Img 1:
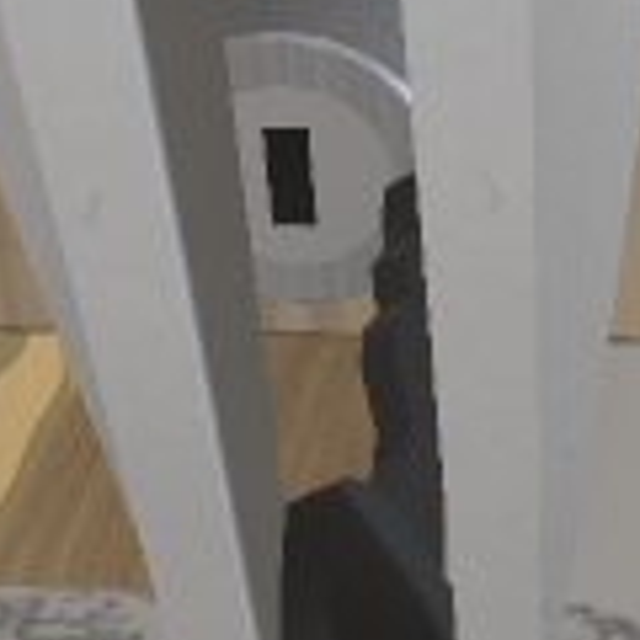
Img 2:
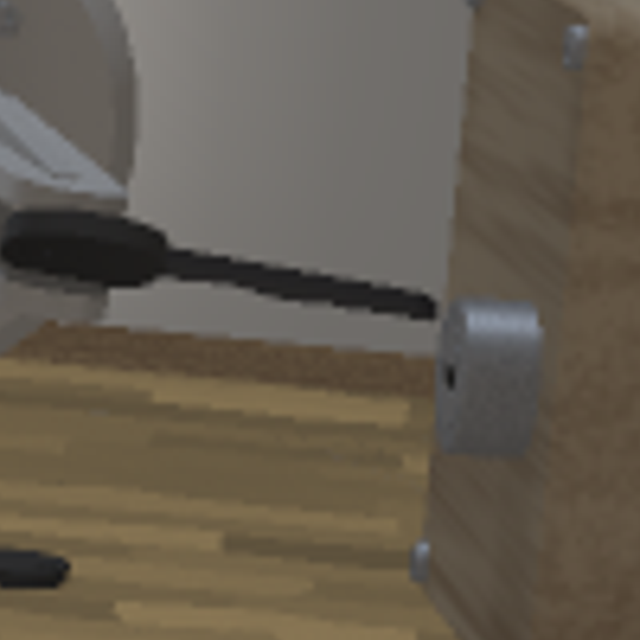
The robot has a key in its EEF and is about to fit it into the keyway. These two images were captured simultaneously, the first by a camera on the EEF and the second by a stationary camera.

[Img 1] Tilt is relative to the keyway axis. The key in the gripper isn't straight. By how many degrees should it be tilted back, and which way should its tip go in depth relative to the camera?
2°, tip toward the camera
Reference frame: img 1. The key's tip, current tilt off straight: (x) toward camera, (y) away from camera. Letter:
y
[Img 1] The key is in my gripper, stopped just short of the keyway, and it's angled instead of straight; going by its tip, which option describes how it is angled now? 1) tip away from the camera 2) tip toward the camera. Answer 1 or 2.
1
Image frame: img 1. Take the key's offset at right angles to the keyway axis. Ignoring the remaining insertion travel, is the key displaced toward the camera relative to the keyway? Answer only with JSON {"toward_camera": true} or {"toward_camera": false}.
{"toward_camera": true}
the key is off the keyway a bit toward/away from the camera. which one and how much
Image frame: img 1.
toward, 2.6 mm
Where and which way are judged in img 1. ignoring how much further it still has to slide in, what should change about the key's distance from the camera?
make it farther
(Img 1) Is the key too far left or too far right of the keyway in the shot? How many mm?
Right, 6.9 mm
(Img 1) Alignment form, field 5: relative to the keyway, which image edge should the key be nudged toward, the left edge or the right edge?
Left edge
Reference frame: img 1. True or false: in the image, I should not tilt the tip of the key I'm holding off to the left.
True
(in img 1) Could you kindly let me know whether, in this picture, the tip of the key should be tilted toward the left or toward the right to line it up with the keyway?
The tip should be tilted toward the right.
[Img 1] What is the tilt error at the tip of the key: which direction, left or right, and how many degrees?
Left, 6°
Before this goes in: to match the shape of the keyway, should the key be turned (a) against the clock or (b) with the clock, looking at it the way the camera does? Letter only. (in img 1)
b
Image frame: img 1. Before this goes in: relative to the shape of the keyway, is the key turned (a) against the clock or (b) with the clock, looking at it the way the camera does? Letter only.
a
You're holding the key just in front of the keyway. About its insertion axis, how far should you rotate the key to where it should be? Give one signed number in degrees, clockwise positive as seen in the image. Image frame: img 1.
+25°
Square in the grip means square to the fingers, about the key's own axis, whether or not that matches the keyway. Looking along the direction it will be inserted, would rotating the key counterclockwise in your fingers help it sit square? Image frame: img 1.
No
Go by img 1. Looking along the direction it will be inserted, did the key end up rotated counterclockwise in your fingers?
Yes
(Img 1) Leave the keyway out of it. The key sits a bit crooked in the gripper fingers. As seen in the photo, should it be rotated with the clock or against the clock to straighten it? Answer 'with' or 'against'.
with
